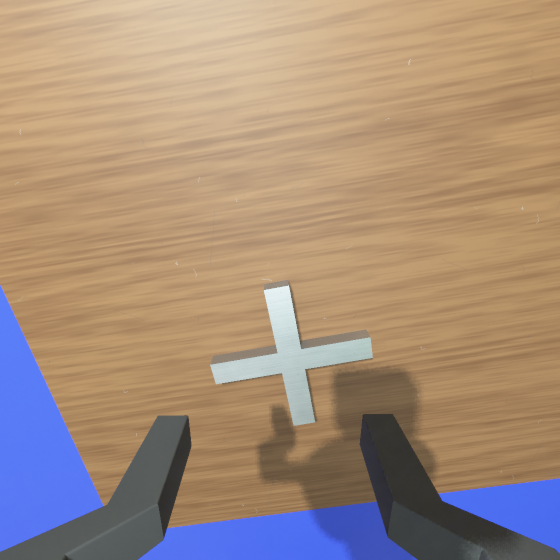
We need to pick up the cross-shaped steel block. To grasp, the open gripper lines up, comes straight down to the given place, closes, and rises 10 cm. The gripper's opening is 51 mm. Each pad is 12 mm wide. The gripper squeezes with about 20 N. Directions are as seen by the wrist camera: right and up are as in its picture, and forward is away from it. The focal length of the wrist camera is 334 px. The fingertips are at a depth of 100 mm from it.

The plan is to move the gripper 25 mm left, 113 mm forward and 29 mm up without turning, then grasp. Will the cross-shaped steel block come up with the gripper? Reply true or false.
false

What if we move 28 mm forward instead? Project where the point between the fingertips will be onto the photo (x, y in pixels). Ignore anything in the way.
(276, 398)

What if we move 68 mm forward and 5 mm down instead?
(276, 380)

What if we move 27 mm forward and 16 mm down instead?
(276, 441)
